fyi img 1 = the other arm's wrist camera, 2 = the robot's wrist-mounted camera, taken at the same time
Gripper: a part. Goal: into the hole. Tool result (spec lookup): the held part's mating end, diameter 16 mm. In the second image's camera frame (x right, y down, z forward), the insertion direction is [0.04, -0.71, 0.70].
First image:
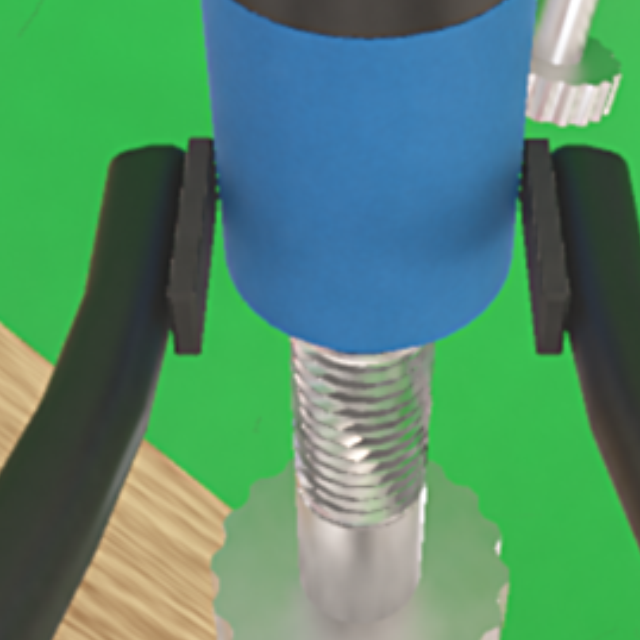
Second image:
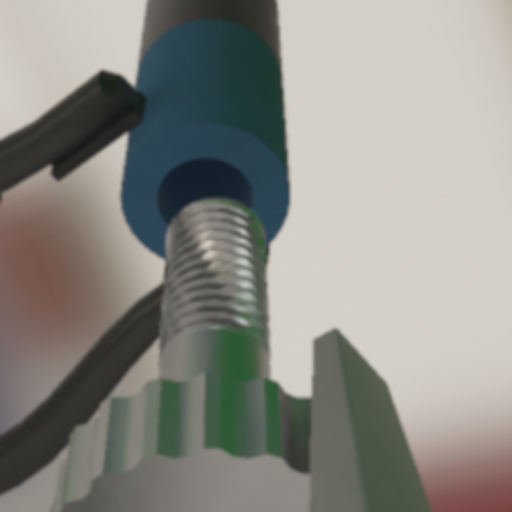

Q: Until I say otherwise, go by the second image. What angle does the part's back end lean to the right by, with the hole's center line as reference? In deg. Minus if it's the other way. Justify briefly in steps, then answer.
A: Leading end at (216, 237)
50 mm back along its center line: (213, 472)
If it were straight, that would be at (211, 470)
The difference has a component of 2.5 px to the right
At about 7.96 px/mm, that's 2.5 / 7.96 = 0.3 mm
Its back end leans asin(0.3 / 50) = 0° that way
Answer: 0

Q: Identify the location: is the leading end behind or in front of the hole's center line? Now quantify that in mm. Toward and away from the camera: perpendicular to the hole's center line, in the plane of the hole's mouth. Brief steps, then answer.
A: The second image: leading end at (216, 237), hole at (205, 200)
The first image: leading end at (362, 302), hole at (368, 240)
Let g be the gap along the axis, d the offset away from the second image's camera, and s the offset to the right in the second image
s ≈ 2.0 mm
In the second image it looks 5.7 mm out along the axis: 0.55 g + 0.84 d - 0.01 s = 5.7
In the first image it looks -0.6 mm across the axis (right is positive): -0.77 d - 0.63 s = -0.6
Solving: g = 11.7 mm, d = -0.9 mm
Answer: 0.9 mm in front

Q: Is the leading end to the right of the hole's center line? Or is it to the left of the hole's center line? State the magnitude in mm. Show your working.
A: Leading end at (216, 237), hole at (205, 200)
Gap along the axis ≈ 11.6 mm
Pushed straight in, it lands at (217, 196)
Its miss has a component of 11.8 px to the right
Scale that way ≈ 6.01 px/mm
Offset = 11.8 / 6.01 = 2.0 mm
Answer: 2.0 mm right
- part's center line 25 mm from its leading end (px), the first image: (361, 443)
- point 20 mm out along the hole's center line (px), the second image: (202, 273)
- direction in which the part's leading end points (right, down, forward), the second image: [0.04, -0.72, 0.69]
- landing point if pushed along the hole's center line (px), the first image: (362, 225)
